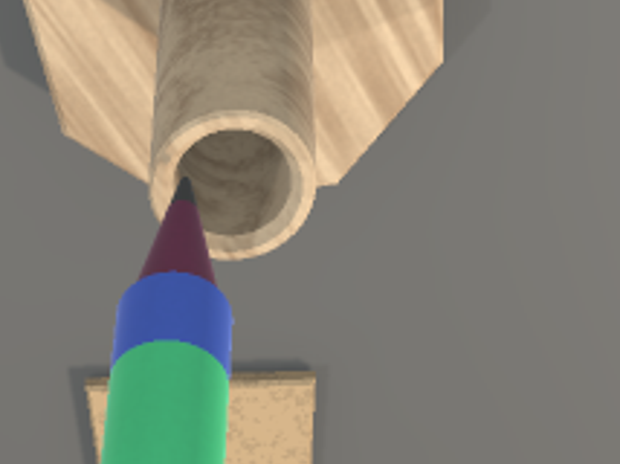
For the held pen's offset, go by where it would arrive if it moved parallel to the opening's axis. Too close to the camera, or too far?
Too close.
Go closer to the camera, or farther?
Farther.
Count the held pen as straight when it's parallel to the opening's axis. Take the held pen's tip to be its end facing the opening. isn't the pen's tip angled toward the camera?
yes
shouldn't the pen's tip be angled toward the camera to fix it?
no
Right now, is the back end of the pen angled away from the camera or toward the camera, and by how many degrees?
Away from the camera, 2 degrees
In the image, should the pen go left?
No
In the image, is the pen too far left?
Yes
